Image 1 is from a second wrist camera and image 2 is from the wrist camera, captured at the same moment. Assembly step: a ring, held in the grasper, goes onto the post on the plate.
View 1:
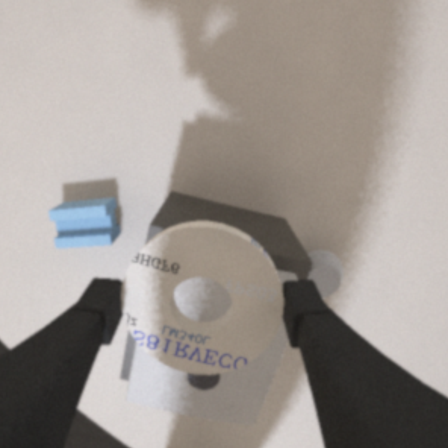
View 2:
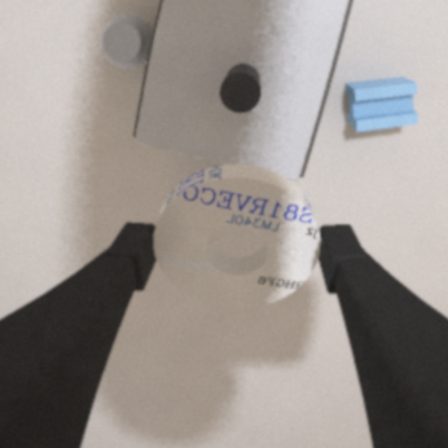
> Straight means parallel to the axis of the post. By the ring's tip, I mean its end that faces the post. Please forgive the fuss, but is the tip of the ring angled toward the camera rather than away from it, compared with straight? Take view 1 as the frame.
No
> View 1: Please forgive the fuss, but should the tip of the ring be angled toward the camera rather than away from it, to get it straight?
Yes
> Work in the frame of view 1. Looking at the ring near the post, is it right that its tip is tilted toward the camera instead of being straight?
No
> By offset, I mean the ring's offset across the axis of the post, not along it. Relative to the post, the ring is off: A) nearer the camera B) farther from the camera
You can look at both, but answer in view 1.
A
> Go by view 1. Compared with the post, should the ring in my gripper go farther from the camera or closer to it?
It should go farther from the camera.
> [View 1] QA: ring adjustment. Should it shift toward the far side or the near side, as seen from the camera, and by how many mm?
Far side, 41.4 mm
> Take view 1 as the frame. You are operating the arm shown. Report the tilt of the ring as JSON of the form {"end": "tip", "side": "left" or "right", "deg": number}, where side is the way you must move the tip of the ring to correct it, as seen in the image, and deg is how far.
{"end": "tip", "side": "left", "deg": 3}
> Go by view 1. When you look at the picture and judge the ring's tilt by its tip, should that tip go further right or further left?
The tip should go further left.
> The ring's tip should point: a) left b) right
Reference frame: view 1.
a
